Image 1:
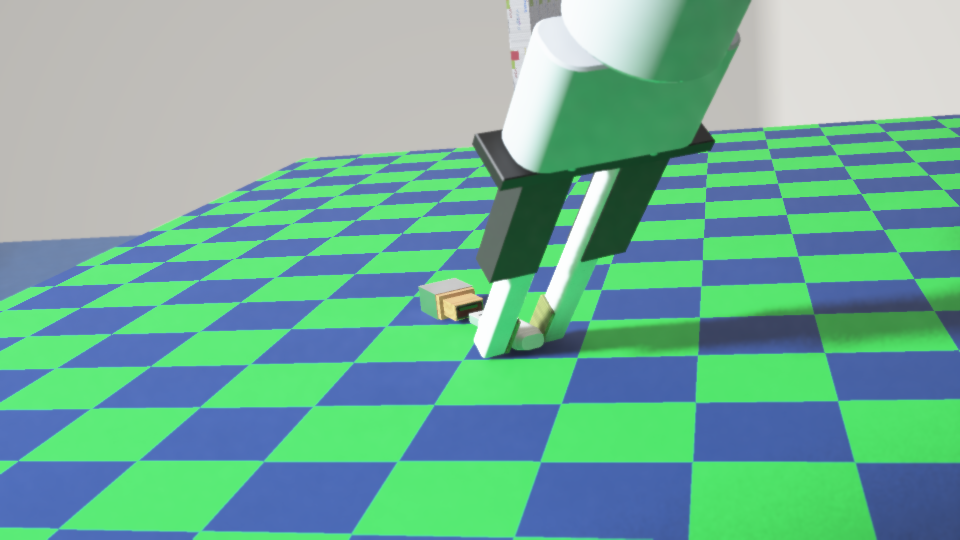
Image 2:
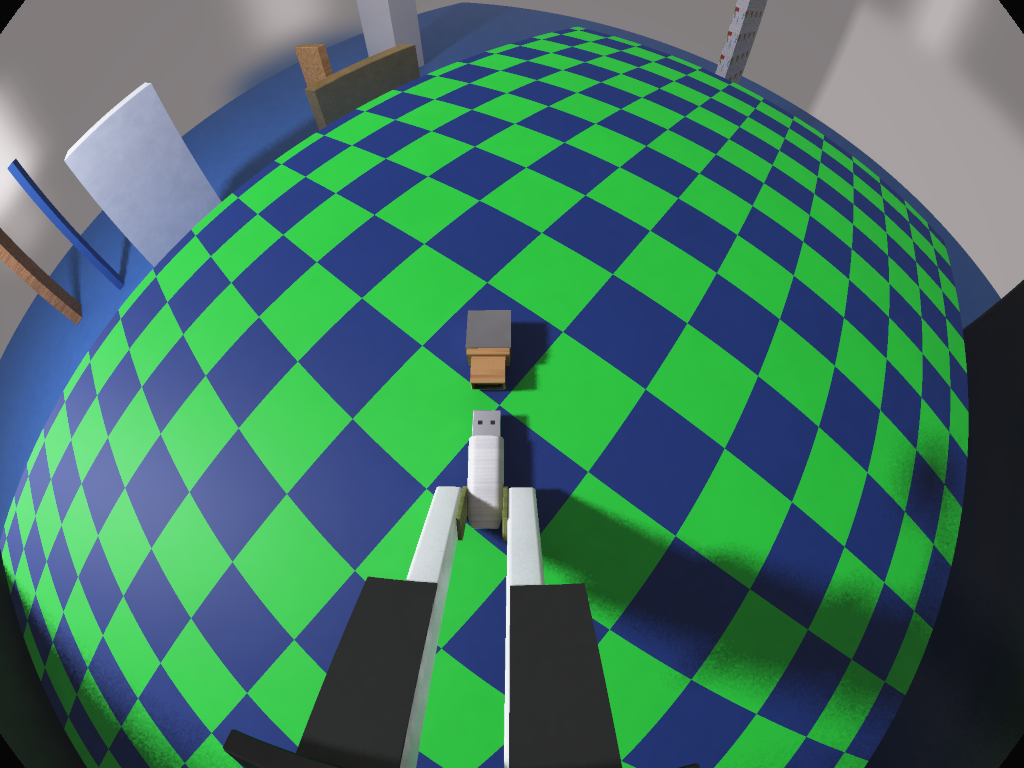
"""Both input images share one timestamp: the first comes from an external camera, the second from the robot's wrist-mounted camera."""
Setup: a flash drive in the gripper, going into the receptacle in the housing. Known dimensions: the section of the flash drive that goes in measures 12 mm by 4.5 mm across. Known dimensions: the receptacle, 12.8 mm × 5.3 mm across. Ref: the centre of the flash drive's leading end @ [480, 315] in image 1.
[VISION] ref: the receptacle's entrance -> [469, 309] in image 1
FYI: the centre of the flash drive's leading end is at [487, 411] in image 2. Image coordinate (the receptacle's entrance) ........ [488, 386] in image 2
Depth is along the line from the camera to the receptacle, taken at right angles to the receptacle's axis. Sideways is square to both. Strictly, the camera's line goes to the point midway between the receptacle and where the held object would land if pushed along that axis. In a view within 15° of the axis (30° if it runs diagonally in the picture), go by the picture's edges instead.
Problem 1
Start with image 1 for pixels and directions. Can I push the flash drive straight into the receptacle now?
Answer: Yes. It's lined up and straight, so push it straight in.
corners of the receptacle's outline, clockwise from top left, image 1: [457, 307], [480, 301], [481, 312], [458, 317]
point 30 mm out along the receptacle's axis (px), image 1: [498, 324]
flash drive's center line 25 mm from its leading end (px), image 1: [505, 327]
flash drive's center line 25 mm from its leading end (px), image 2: [485, 468]
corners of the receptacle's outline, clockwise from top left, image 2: [473, 384], [502, 384], [502, 388], [474, 388]
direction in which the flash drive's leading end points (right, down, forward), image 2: [0.00, -0.92, 0.40]
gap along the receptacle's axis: 12 mm
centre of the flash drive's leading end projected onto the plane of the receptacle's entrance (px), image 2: [487, 386]
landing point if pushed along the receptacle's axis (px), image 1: [469, 309]
